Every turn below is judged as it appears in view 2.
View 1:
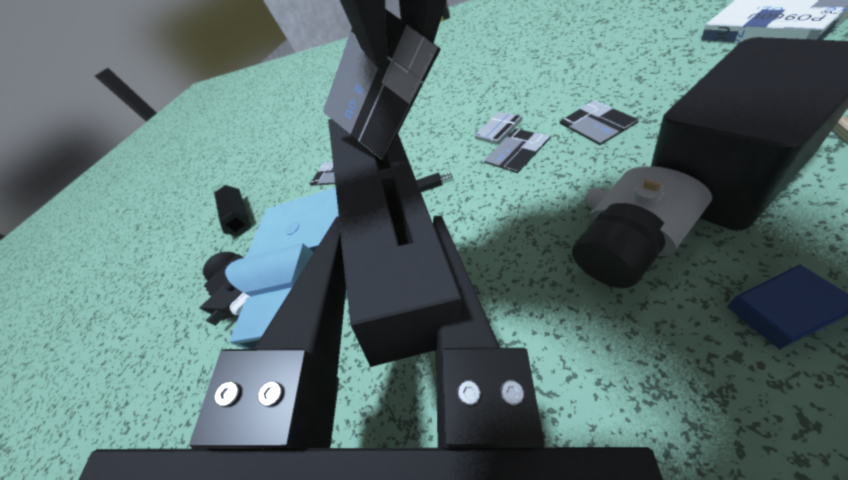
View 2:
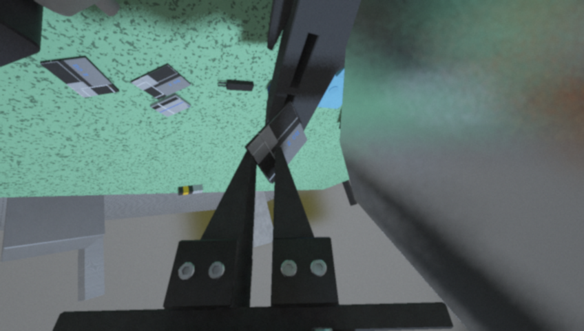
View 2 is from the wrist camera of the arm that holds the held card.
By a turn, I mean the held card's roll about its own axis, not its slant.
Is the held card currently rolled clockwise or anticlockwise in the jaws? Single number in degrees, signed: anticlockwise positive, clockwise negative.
27
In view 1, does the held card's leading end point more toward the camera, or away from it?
Away
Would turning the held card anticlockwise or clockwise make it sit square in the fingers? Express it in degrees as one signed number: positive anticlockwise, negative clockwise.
-27
